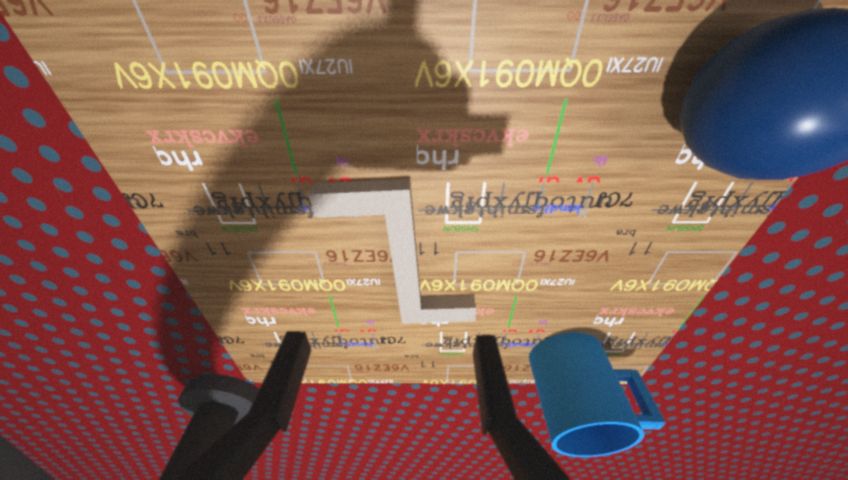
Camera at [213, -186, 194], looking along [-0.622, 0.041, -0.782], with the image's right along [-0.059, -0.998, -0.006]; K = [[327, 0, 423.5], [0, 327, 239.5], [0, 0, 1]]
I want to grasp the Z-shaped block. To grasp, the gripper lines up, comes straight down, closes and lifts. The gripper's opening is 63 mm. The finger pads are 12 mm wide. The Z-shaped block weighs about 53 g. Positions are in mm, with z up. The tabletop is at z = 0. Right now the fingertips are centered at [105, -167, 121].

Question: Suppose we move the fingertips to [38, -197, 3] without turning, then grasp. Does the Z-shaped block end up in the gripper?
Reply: No.
